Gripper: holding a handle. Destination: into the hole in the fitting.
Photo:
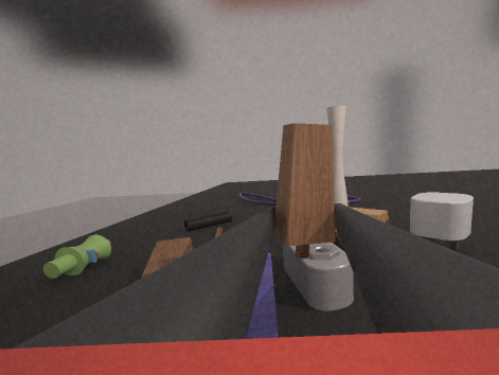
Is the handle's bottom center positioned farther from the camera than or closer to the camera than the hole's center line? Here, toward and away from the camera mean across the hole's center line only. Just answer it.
Closer

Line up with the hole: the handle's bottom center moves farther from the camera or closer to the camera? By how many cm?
2.4 cm farther

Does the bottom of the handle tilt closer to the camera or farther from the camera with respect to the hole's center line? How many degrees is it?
0°

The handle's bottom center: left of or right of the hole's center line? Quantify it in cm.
1.2 cm left

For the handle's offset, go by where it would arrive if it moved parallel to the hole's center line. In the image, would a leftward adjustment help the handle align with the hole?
No

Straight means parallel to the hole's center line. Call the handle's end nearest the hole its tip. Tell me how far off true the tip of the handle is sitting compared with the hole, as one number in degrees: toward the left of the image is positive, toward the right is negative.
5°
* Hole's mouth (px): (322, 249)
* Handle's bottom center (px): (302, 256)
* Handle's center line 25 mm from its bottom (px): (303, 211)
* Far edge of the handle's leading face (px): (302, 253)
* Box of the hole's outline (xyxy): [315, 246, 330, 252]
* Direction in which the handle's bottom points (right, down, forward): [-0.02, 0.97, 0.23]
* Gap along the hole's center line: 0.6 cm
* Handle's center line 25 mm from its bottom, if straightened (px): (299, 211)
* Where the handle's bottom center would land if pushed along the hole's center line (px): (303, 265)
